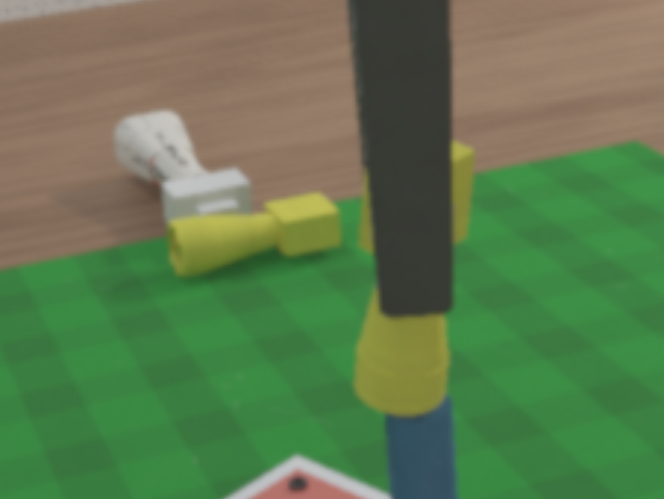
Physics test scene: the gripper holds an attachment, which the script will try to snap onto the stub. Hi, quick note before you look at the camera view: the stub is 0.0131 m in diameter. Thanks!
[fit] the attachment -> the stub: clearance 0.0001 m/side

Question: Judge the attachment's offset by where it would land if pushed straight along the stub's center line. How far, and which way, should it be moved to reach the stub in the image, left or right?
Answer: 3.4 mm right
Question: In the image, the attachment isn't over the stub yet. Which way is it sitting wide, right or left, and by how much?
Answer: Left, 3.4 mm
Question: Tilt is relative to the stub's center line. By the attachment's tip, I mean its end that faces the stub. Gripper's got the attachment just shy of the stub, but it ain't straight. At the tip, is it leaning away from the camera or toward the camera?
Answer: Away
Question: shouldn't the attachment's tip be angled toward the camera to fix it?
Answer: yes
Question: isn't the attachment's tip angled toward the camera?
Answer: no
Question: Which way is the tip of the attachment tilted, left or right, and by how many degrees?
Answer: Left, 8 degrees
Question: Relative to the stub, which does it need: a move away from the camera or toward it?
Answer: toward
